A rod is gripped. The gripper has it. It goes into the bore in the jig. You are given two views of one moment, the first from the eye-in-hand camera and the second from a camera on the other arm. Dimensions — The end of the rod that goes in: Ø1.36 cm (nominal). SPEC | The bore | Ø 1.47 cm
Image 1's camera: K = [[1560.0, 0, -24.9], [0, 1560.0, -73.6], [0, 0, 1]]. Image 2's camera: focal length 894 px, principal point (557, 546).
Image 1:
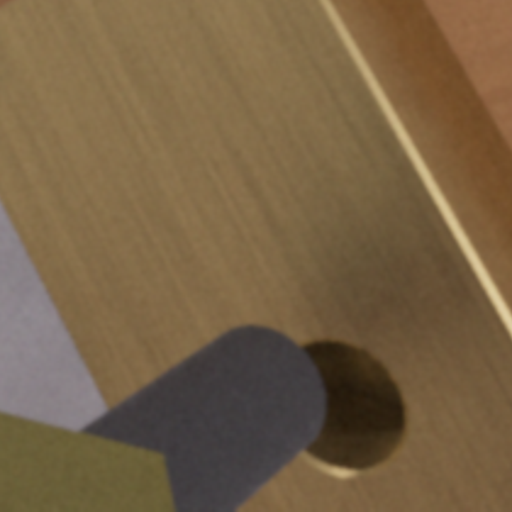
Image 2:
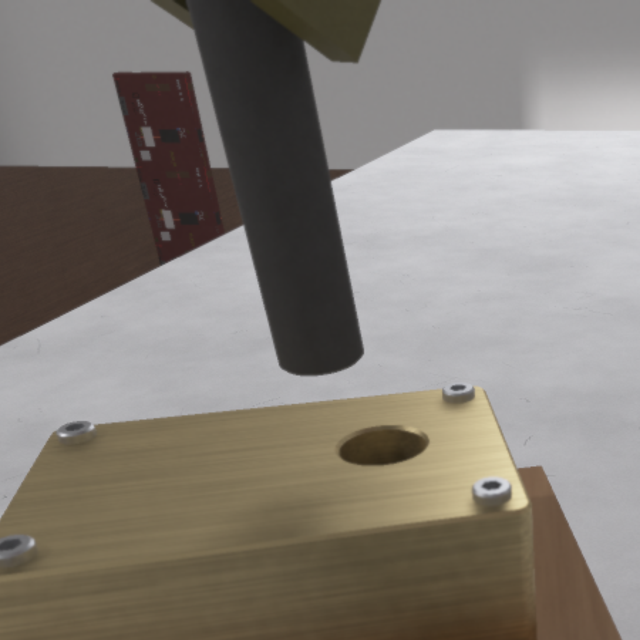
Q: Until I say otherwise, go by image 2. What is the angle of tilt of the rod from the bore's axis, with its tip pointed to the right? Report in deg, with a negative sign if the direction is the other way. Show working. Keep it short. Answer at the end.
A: Tip at (322, 360)
30 mm back along its center line: (278, 161)
If it were straight, that would be at (288, 159)
The difference has a component of 11.0 px to the left
At about 7.25 px/mm, that's 11.0 / 7.25 = 1.5 mm
Its tail end leans asin(1.5 / 30) = 3° that way, so its tip points to the right
Answer: 3

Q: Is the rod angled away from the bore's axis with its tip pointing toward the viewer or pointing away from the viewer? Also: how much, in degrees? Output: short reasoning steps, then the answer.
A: If it were straight, the rod would be seen about 70° from end-on
It's seen about 69° from end-on
Its tail end leans 70 - 69 = 1° toward the viewer, so its tip points away from the viewer
Answer: away, 1°

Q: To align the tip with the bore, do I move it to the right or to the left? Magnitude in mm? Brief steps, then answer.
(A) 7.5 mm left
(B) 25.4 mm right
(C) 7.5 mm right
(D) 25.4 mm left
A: Tip at (322, 360), bore at (382, 444)
Gap along the axis ≈ 14.9 mm
Pushed straight in, it lands at (336, 444)
Its miss has a component of 45.2 px to the left
Scale that way ≈ 6.02 px/mm
Offset = 45.2 / 6.02 = 7.5 mm
Answer: C

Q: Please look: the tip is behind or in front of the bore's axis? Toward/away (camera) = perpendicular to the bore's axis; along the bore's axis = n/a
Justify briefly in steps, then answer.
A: Image 2: tip at (322, 360), bore at (382, 444)
Image 1: tip at (265, 388), bore at (337, 407)
Let g be the gap along the axis, d the offset away from image 2's camera, and s the offset to the right in image 2
s ≈ -7.5 mm
In image 2 it looks 14.4 mm out along the axis: 0.91 g + 0.42 d + 0.01 s = 14.4
In image 1 it looks 3.6 mm out along the axis: 0.51 g - 0.81 d + 0.3 s = 3.6
Solving: g = 14.9 mm, d = 2.2 mm
Answer: behind
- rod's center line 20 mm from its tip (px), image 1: (172, 460)
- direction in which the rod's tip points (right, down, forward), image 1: [0.57, -0.09, 0.81]
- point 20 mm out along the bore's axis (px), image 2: (366, 329)
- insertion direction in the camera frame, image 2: [0.02, 0.85, 0.53]
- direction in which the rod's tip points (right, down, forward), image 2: [0.06, 0.83, 0.56]
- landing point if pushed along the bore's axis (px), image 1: (317, 338)

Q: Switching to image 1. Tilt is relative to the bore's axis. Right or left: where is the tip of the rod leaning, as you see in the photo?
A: right

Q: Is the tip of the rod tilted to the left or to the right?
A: The tip is tilted to the right.
